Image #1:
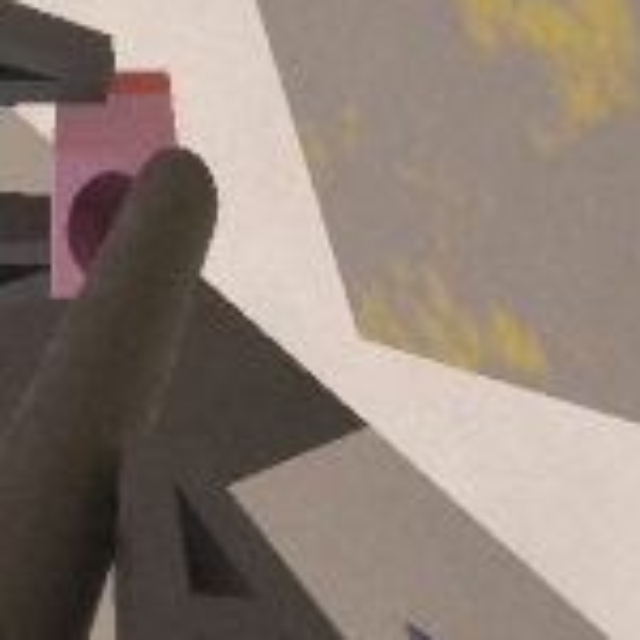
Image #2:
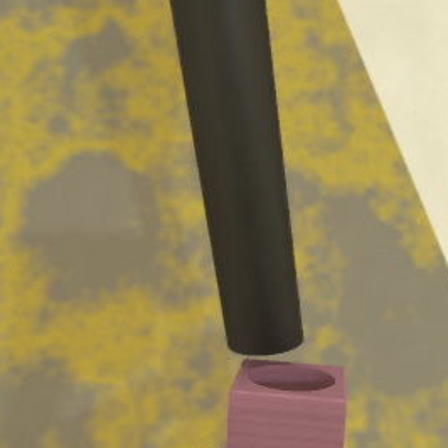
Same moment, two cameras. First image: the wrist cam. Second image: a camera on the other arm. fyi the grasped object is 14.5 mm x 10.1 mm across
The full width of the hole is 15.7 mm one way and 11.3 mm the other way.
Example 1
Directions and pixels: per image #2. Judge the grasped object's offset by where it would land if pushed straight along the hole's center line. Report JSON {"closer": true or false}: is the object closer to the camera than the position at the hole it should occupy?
{"closer": false}
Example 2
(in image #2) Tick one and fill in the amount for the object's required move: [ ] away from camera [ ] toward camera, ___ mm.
Toward camera, 7.3 mm
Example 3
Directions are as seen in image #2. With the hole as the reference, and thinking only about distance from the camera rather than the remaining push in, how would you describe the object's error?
Further from the camera than the target
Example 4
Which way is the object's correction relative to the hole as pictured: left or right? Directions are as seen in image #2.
Right
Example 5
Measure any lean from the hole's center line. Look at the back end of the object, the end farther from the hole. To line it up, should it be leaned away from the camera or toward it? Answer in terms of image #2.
Away
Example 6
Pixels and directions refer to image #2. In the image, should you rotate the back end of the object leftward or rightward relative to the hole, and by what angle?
Rightward, 9.0°
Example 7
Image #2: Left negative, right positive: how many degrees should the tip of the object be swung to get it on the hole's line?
-9.0°
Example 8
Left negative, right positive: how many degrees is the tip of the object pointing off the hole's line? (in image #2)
9.0°
